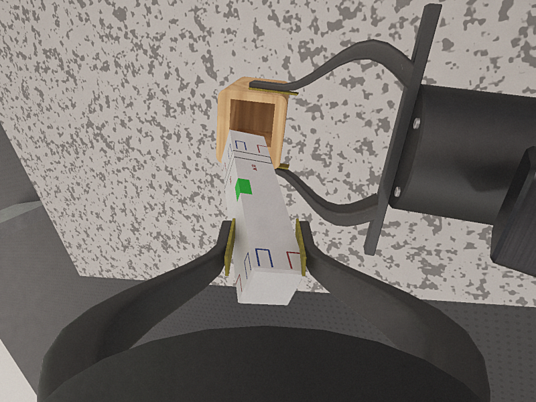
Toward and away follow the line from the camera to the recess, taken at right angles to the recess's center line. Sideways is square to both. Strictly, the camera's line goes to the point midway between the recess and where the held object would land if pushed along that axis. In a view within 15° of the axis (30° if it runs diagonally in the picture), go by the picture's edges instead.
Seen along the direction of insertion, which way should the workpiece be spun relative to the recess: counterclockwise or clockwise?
It should be spun counterclockwise.

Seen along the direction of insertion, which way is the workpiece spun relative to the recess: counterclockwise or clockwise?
It's spun clockwise.

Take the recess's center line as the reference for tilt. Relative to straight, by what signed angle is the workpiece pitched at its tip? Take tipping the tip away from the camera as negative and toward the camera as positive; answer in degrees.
+7°

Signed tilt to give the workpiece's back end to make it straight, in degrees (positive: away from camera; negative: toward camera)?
-7°

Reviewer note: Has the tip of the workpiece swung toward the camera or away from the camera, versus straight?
The tip has swung 7° toward the camera.

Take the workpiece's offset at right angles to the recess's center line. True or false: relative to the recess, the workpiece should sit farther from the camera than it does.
False

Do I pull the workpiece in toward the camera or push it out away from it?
Pull it in toward the camera, 7.3 mm.

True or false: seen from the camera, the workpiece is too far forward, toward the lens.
False

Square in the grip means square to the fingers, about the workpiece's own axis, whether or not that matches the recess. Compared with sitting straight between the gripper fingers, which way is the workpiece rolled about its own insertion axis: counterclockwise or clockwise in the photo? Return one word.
clockwise

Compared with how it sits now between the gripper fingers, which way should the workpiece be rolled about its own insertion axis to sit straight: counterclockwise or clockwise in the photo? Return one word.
counterclockwise

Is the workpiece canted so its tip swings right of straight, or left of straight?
Left

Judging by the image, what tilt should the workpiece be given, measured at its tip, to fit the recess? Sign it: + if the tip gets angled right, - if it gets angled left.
19°
